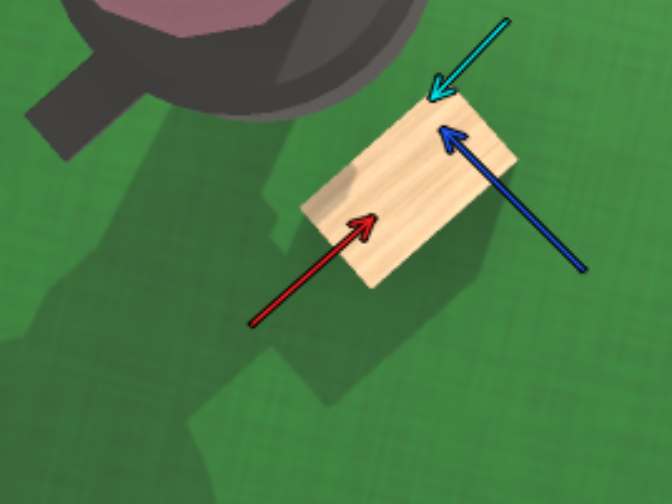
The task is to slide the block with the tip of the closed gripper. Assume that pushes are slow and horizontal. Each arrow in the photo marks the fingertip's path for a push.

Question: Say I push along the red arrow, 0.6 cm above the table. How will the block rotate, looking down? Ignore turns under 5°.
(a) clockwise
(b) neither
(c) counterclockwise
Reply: b
